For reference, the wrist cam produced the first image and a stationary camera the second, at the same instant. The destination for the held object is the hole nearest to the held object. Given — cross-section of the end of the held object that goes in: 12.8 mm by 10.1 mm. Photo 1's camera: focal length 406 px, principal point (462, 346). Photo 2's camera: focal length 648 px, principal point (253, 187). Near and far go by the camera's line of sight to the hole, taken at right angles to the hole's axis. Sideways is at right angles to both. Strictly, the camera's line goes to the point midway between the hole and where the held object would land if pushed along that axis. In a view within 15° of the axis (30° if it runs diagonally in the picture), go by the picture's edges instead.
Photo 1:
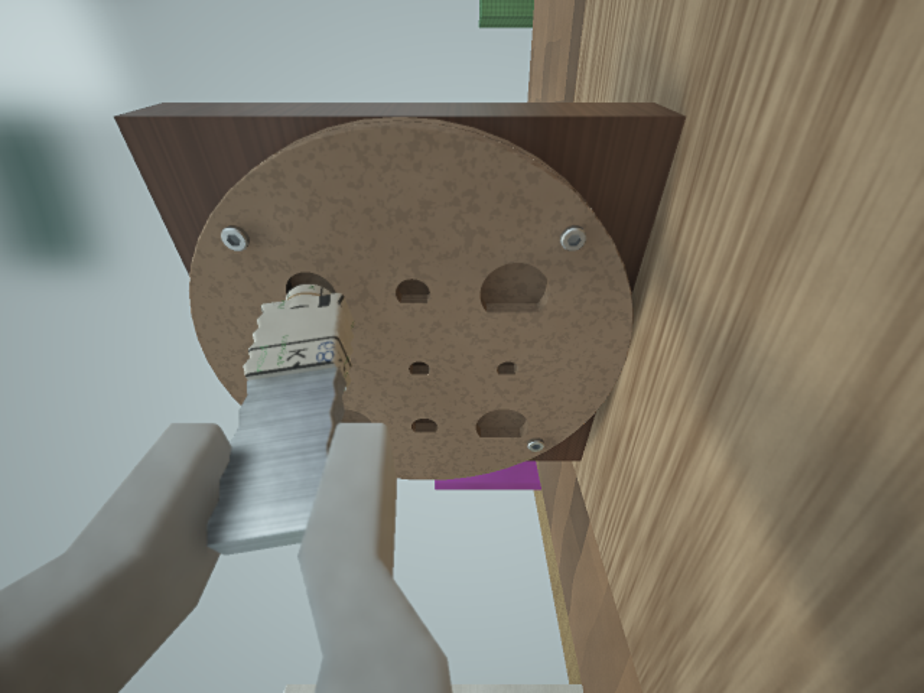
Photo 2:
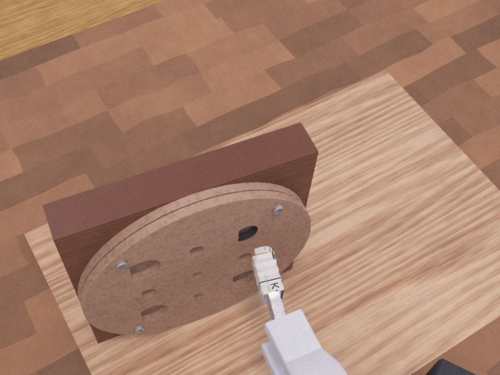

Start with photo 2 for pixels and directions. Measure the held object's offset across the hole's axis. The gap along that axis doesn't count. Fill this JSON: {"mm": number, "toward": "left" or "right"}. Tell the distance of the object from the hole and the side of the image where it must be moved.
{"mm": 3.0, "toward": "left"}

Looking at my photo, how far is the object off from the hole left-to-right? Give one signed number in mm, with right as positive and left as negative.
+3.0 mm

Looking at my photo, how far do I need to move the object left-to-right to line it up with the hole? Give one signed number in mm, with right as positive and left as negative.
-3.0 mm

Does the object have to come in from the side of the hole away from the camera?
Yes

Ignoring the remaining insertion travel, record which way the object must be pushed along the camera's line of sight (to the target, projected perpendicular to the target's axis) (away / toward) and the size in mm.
Toward, 5.3 mm

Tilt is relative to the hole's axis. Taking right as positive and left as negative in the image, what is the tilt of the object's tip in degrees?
10.6°

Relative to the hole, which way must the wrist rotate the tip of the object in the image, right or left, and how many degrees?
Left, 10.6 degrees

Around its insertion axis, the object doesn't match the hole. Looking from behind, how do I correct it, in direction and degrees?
Clockwise by 5.2°

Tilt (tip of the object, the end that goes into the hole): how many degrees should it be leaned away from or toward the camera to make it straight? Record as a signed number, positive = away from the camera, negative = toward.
5.0°
